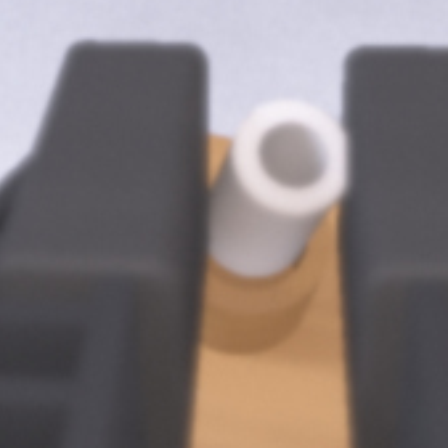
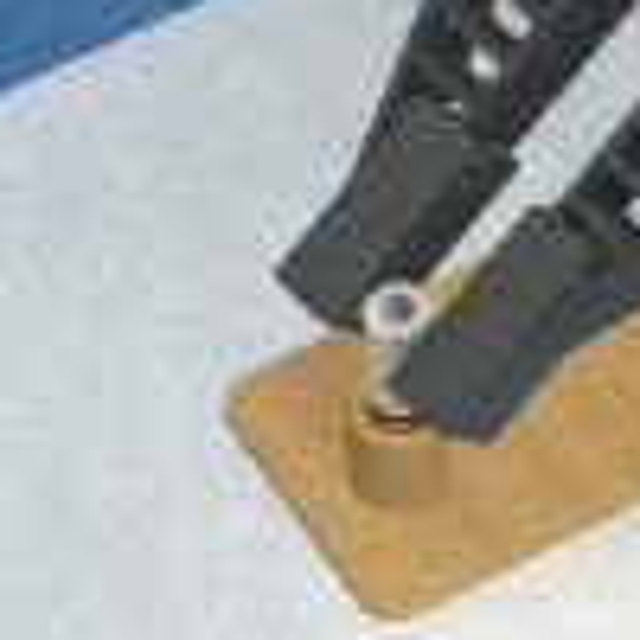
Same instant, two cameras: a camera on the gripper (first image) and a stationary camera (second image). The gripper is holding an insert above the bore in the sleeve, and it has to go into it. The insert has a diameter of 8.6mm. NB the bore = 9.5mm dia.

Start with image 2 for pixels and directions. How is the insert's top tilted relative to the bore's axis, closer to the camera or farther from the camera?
Farther
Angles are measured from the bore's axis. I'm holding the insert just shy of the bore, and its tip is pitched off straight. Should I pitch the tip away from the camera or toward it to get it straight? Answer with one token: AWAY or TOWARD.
AWAY
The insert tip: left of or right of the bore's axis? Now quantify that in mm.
0 mm
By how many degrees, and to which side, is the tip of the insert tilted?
4° to the right
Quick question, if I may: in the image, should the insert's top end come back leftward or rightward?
It should come back 4° rightward.
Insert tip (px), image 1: (253, 224)
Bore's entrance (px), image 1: (250, 235)
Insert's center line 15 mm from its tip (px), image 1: (293, 155)
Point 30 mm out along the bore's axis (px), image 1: (288, 77)
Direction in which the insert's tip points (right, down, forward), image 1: [-0.21, 0.51, 0.84]
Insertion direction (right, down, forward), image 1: [-0.10, 0.52, 0.85]
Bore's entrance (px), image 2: (401, 404)
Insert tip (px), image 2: (403, 388)
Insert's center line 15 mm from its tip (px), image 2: (397, 310)
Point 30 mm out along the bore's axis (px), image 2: (405, 260)
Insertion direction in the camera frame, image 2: [-0.04, 0.59, 0.81]
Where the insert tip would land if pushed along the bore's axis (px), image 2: (402, 404)
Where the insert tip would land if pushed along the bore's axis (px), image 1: (250, 237)
